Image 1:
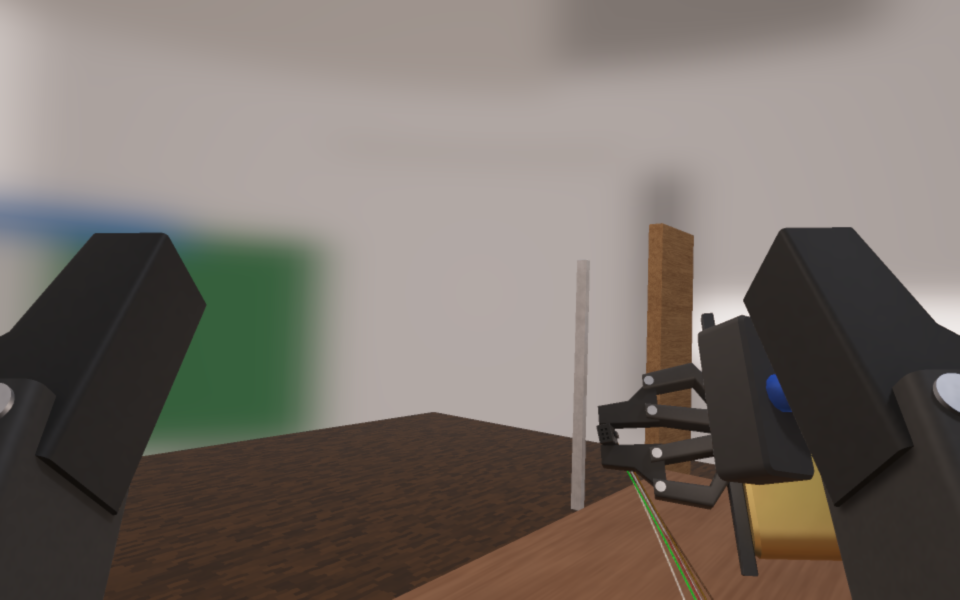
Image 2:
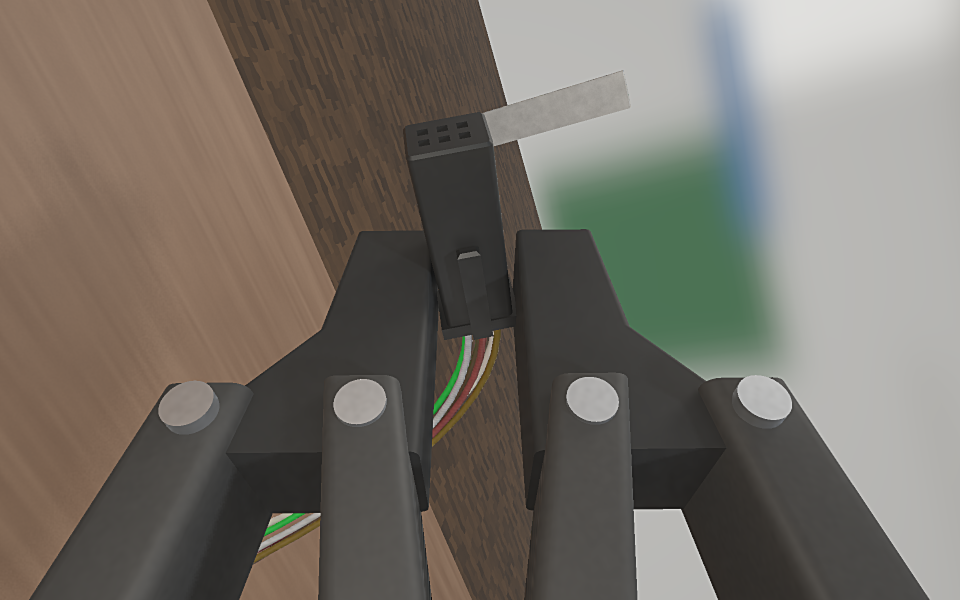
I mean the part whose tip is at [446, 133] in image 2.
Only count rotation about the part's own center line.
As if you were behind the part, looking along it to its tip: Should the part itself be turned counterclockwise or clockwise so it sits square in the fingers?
Counterclockwise
